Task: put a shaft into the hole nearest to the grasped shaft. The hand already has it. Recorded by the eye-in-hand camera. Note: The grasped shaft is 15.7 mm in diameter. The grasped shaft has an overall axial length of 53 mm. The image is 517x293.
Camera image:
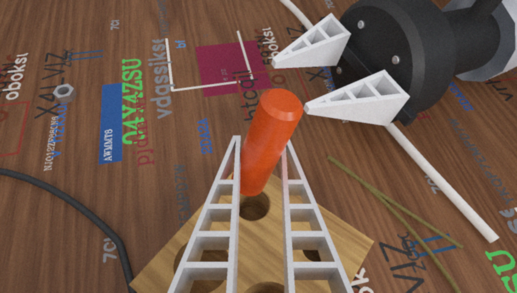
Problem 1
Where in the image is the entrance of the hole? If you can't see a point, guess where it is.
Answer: [252, 203]
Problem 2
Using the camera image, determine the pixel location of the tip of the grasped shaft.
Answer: [247, 183]
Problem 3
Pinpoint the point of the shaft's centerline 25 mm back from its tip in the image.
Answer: [261, 150]
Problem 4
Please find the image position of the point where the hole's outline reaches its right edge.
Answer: [269, 204]
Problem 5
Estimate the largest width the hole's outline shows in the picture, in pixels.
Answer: 35
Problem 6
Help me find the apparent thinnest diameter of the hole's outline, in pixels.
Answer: 33
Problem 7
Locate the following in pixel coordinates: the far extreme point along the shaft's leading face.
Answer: [247, 173]
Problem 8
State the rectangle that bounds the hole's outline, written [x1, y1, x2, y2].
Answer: [234, 187, 269, 220]
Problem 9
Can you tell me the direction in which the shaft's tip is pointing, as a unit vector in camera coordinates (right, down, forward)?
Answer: [-0.27, 0.63, 0.73]
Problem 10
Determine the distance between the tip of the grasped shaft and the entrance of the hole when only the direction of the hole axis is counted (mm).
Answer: 30.9
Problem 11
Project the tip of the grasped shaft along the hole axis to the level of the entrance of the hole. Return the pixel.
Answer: [246, 210]
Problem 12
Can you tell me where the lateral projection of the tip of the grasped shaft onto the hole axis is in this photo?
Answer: [253, 175]
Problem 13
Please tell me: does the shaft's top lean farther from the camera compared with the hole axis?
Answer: Yes
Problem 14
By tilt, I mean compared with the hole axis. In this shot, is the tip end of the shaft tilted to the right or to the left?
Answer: It's tilted to the left.
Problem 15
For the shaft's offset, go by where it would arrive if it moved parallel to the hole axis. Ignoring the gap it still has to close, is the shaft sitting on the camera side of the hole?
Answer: Yes
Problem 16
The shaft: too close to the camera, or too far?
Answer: Too close
